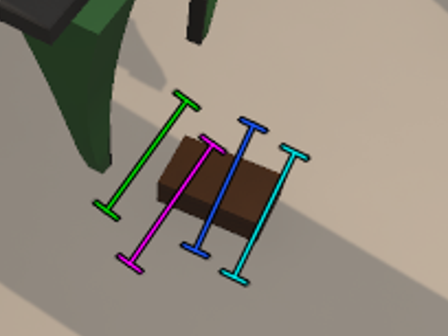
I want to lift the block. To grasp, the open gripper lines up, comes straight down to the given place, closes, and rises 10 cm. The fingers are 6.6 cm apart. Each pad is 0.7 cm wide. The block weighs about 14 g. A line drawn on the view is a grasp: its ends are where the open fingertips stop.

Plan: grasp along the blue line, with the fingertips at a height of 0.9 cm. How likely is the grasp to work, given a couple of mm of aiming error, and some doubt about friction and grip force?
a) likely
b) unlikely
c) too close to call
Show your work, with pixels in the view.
Open fingertips: (195, 250) and (253, 125)
Way in: clear.
The fingers overlap it by 0.4 cm from their tips.
Width at the pads: 2.5 cm
Once gripped, the pads press on it head-on.
Weight: about 14 g
Center of mass: (220, 188), 0.2 cm horizontally from the middle of where it's gripped
The pads can hold that.
Answer: a
